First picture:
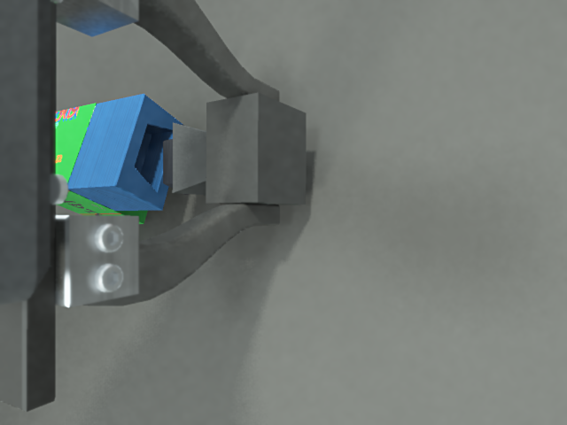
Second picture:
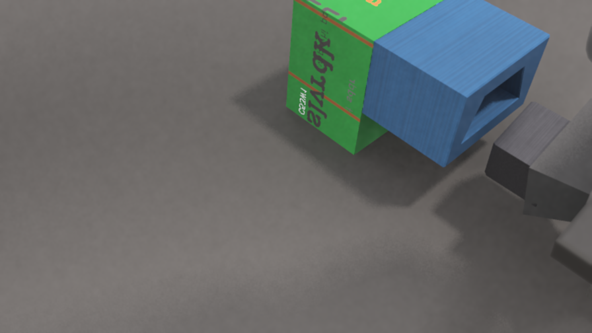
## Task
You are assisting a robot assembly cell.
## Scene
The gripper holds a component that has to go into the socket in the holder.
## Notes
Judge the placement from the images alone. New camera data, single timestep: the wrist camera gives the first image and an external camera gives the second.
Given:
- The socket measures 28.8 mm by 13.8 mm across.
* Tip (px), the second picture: (511,132)
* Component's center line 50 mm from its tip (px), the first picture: (274,154)
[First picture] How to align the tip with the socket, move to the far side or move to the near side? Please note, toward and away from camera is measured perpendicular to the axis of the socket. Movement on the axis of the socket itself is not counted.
Near side
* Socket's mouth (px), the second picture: (498,101)
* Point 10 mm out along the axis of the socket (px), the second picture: (529,119)
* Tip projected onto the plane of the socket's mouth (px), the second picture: (486,117)
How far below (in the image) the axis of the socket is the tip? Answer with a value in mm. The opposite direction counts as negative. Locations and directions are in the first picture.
5
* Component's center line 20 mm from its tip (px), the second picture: (577,171)
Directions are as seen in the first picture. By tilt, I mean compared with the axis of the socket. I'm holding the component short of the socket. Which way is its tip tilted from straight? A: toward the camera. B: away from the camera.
B
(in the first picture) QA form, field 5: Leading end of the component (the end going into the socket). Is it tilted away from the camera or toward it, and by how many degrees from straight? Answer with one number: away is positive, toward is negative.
2.4°
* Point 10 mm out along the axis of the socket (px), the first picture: (171,151)
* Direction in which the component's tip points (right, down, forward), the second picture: [-0.69, -0.52, 0.50]
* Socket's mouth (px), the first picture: (154,153)
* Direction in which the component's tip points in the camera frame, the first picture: [-0.84, 0.00, 0.54]
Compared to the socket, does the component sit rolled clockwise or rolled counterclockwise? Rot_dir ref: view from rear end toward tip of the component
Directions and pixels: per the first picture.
Counterclockwise
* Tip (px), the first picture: (172,164)
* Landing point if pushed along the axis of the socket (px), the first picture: (158,165)
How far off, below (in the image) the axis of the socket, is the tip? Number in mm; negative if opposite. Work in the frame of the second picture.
5
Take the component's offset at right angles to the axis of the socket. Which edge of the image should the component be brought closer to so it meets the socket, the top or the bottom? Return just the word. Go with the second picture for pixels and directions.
top
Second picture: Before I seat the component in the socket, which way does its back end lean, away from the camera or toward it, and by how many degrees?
Toward the camera, by 2.2 degrees.
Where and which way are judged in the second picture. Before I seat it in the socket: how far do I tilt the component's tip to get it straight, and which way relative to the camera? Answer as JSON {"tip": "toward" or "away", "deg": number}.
{"tip": "toward", "deg": 2.2}
